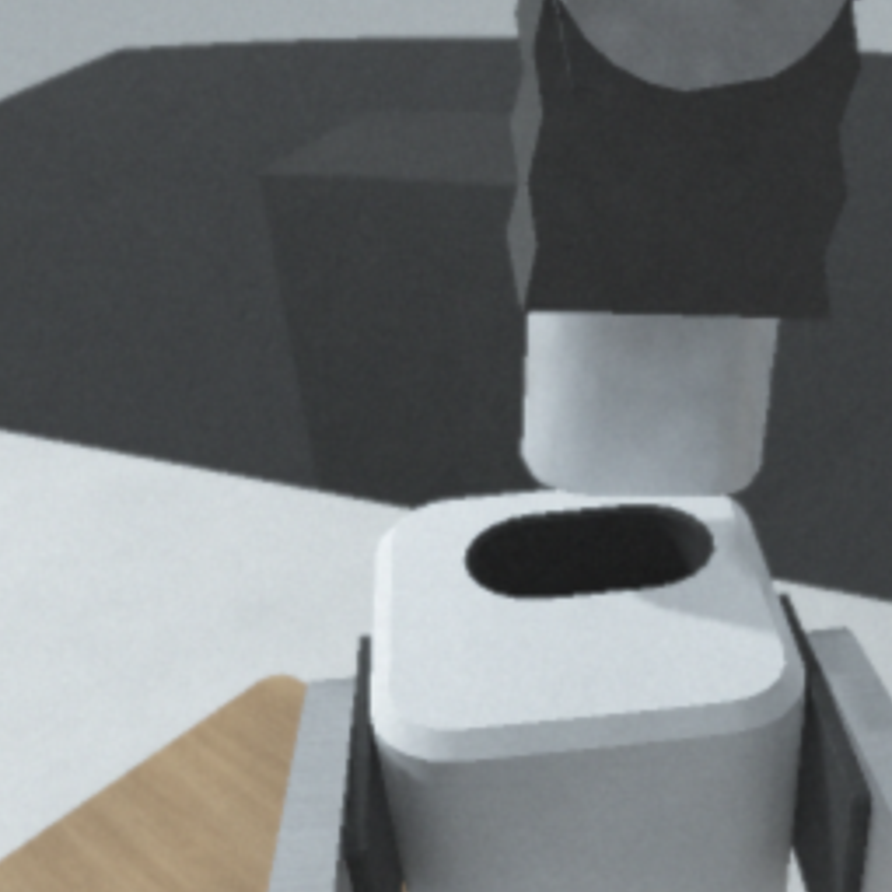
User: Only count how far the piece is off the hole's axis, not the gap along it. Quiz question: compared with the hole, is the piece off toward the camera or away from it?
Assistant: Away from it
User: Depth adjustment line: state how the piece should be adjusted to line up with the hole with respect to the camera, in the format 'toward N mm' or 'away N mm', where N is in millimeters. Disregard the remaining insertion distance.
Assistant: toward 1.8 mm
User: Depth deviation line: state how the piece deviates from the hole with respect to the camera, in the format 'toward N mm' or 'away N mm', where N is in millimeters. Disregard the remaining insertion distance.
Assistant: away 1.8 mm
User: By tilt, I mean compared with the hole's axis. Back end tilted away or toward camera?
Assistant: away
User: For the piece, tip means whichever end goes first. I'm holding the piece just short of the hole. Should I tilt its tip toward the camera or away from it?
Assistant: Away from the camera.
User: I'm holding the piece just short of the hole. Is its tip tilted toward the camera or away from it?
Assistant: Toward the camera.
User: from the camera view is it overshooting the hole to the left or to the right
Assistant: to the right
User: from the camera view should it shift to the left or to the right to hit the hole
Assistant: to the left
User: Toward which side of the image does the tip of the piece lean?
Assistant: Left
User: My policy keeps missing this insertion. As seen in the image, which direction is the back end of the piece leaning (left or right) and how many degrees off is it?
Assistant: Right, 6 degrees
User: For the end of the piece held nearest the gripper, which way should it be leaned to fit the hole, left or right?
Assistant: left
